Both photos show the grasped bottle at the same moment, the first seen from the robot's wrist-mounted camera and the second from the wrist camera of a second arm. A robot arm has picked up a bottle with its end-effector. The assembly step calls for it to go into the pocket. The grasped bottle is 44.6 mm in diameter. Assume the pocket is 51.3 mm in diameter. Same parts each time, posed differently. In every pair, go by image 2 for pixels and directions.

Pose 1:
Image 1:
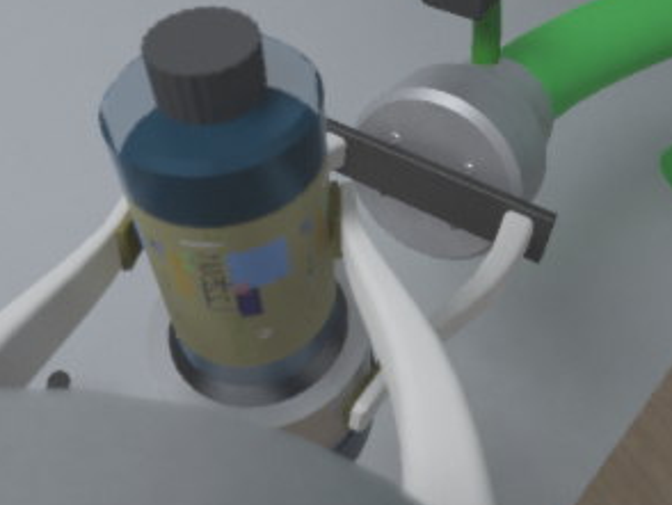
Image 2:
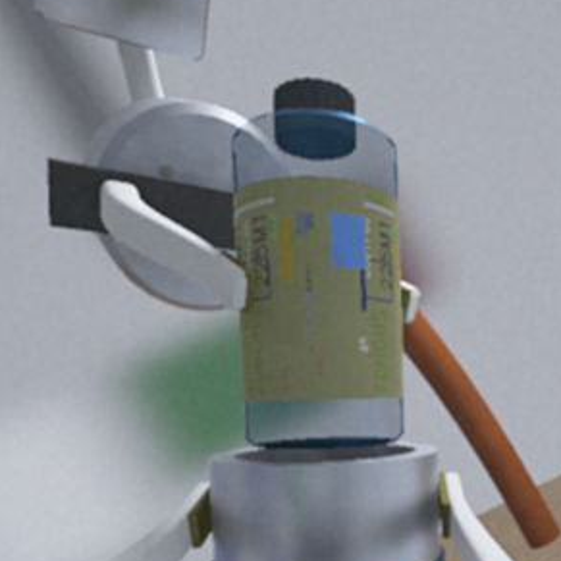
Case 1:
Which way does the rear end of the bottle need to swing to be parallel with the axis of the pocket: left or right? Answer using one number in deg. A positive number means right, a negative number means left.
0
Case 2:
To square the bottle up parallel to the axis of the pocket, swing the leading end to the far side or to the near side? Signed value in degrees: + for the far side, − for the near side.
0
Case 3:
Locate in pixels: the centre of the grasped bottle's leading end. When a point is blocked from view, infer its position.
(326, 442)

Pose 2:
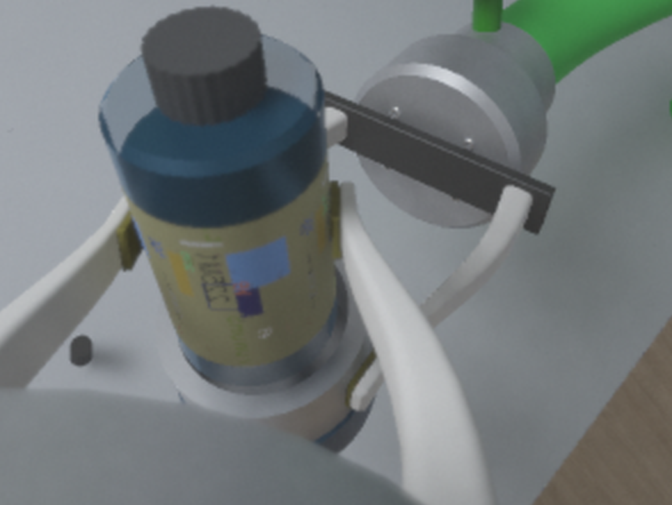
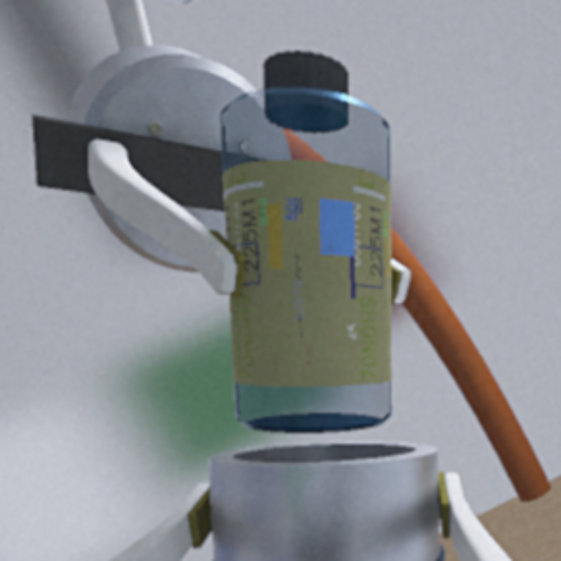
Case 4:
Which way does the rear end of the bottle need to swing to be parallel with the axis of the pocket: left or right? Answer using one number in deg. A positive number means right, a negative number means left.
-1
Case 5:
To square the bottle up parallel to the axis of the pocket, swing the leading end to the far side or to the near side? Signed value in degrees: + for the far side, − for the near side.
-6
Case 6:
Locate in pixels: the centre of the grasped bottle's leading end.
(315, 421)

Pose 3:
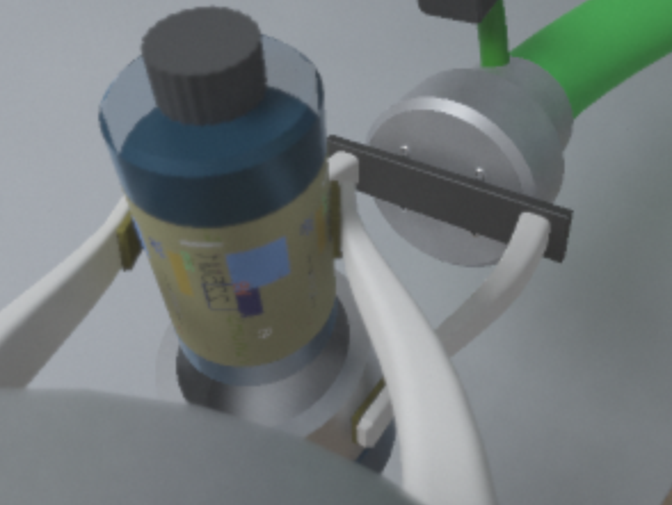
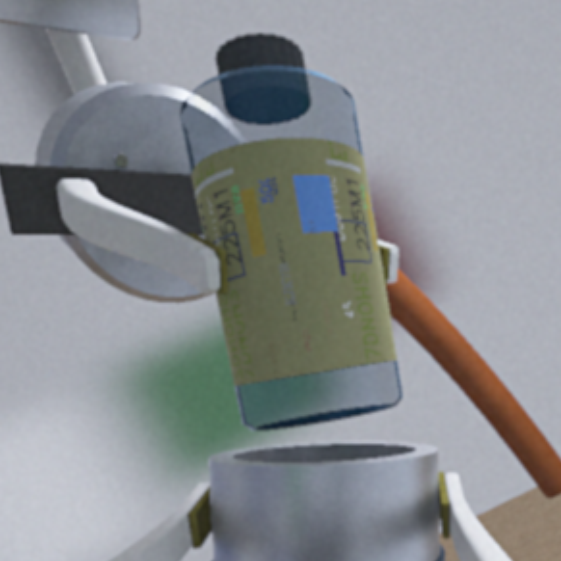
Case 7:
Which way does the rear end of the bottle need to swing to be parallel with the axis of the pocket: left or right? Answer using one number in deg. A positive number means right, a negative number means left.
+8
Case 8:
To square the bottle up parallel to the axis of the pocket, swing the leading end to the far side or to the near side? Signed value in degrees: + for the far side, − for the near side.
-2
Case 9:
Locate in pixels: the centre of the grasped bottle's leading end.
(326, 416)
